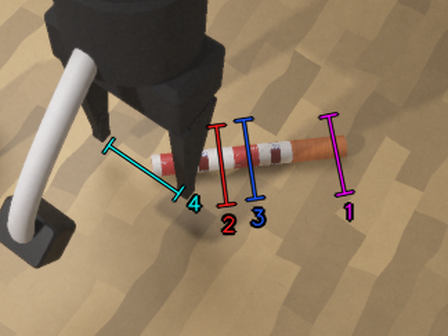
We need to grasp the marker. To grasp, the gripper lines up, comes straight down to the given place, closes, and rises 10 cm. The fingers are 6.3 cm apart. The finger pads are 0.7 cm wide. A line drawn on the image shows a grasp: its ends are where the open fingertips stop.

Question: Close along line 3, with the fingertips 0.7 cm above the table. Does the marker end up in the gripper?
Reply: Yes.
